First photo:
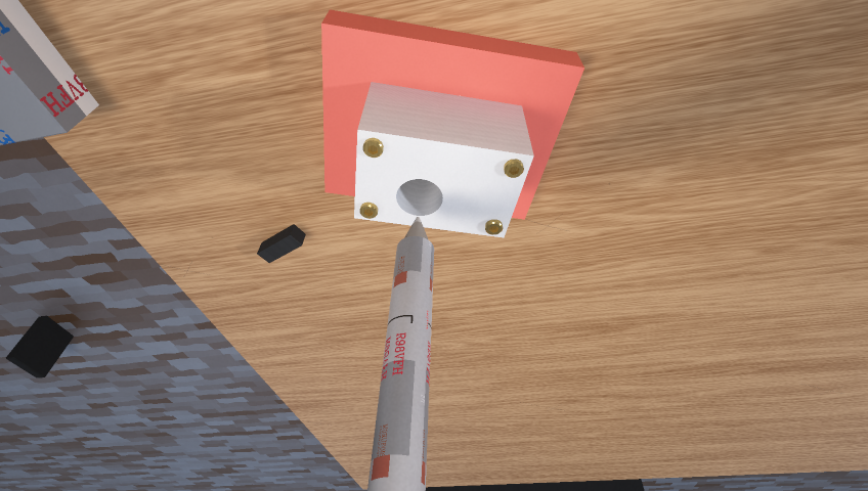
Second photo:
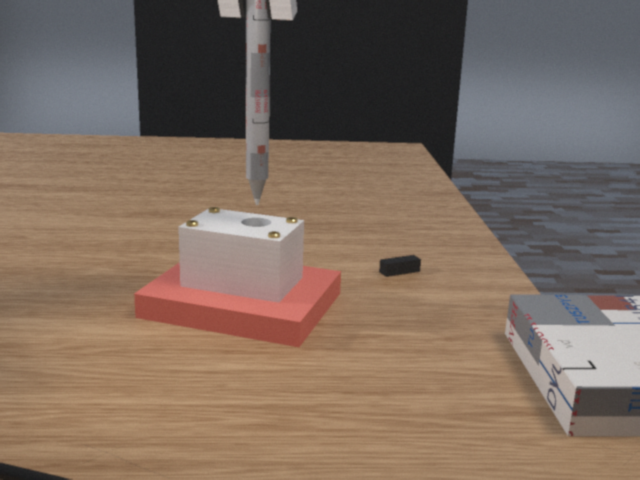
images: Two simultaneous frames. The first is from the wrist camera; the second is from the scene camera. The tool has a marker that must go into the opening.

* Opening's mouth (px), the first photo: (419, 198)
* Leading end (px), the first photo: (418, 217)
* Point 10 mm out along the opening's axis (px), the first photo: (418, 215)
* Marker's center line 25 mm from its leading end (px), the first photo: (413, 270)
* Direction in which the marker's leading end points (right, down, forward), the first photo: [0.03, -0.70, 0.71]
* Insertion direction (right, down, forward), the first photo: [0.03, -0.70, 0.71]
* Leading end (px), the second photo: (257, 204)
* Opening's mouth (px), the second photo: (256, 222)
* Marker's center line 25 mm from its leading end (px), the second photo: (257, 161)
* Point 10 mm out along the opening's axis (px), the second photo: (256, 205)
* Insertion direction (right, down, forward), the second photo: [-0.04, 0.94, 0.33]
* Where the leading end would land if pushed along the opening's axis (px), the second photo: (257, 221)
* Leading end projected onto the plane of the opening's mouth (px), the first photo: (419, 200)

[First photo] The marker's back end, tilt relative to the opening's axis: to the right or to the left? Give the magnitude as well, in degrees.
0.1° left

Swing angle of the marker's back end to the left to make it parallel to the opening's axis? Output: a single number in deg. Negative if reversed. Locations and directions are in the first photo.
-0.1

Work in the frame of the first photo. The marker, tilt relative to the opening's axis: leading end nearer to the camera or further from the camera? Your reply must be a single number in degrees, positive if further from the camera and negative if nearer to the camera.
-0.1

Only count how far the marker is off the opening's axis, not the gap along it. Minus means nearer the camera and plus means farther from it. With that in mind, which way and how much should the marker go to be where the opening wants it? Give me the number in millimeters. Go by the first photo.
-1 mm

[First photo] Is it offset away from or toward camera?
Away

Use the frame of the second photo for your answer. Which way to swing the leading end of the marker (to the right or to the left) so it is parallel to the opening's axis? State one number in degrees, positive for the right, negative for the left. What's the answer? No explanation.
0.1
